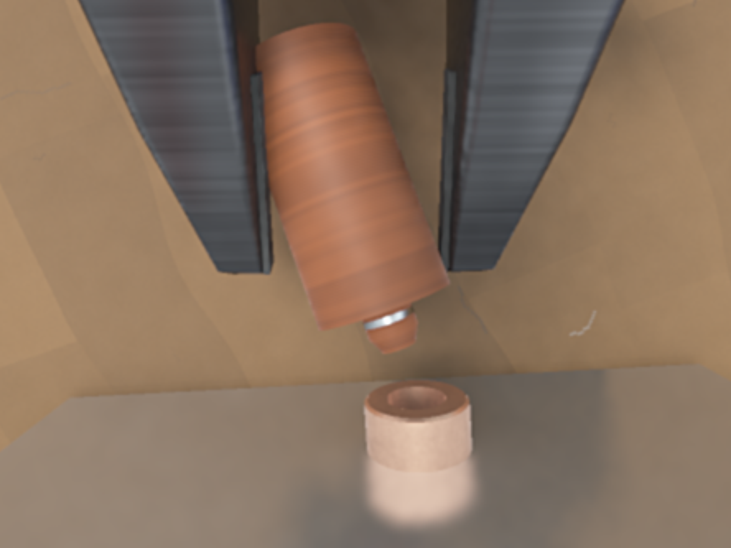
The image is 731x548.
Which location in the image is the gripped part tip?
(399, 347)

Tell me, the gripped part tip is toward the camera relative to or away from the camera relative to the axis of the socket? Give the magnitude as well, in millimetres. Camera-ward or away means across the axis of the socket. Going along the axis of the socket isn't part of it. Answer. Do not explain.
Toward, 1.3 mm

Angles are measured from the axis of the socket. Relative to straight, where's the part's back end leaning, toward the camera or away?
It's leaning away from the camera.

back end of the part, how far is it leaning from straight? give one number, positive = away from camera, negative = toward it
+7.6°

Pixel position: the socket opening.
(416, 397)

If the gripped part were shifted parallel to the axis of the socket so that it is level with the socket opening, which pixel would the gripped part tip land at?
(402, 401)

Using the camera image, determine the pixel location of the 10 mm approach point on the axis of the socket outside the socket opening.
(412, 329)

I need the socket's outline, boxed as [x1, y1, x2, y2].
[386, 386, 445, 409]

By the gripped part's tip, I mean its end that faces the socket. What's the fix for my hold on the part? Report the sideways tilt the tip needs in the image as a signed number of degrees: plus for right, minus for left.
-16.9°

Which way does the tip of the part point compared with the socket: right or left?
Right

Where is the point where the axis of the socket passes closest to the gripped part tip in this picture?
(413, 343)

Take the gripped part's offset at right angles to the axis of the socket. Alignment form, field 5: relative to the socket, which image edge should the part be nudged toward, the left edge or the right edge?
Right edge

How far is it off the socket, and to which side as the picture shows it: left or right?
2.0 mm to the left

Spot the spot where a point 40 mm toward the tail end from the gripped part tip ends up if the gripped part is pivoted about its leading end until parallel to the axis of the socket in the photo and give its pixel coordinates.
(382, 61)

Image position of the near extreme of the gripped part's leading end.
(398, 350)

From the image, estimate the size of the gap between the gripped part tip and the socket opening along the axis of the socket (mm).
7.9 mm

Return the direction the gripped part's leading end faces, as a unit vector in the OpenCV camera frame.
[0.34, 0.94, -0.10]

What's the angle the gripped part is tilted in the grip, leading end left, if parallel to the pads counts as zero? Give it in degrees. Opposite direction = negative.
-19.1

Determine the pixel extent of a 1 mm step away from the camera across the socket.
2.7
